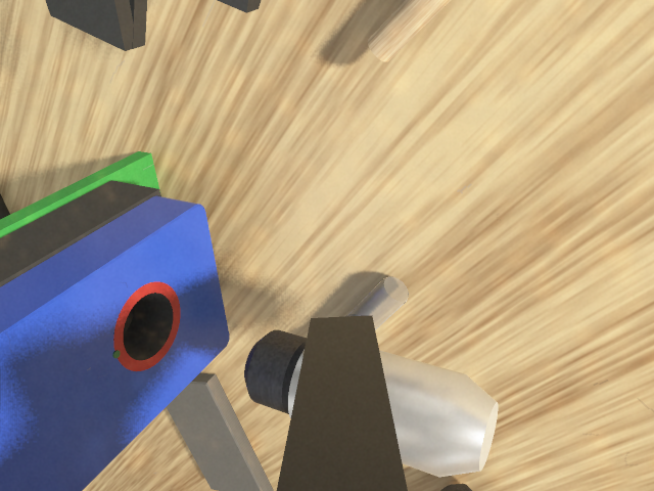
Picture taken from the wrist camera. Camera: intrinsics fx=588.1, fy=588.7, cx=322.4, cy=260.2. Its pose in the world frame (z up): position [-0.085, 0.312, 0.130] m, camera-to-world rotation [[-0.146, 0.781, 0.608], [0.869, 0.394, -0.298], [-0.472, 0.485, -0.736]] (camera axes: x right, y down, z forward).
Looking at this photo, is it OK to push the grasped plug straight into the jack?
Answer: Yes. It's lined up and straight, so slide it straight in.

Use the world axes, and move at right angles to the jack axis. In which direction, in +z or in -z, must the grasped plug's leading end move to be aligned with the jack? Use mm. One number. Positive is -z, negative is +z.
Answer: +0.3

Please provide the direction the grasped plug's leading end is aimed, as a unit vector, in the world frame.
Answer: [0.25, -0.97, 0.00]

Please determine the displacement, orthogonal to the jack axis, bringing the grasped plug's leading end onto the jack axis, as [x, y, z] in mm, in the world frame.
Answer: [-0.1, 0.0, -0.3]

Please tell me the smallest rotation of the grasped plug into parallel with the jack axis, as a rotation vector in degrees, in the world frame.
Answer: [0, 0, 0]

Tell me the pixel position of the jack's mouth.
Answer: (149, 326)

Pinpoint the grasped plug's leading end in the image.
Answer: (259, 363)

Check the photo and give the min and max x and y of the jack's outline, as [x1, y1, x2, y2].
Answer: [122, 292, 172, 360]

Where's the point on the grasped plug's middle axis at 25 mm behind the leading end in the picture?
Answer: (357, 394)

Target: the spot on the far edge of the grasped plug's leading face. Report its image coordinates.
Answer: (271, 367)

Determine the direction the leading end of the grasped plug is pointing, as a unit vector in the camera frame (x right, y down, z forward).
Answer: [-0.88, -0.19, 0.44]

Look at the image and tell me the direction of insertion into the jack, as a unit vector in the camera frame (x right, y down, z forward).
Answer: [-0.88, -0.19, 0.44]

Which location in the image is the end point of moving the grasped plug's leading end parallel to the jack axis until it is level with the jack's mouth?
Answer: (148, 327)

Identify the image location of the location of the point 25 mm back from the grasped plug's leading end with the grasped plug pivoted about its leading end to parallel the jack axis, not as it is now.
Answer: (357, 395)

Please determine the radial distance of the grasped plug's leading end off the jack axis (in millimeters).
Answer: 0.3 mm
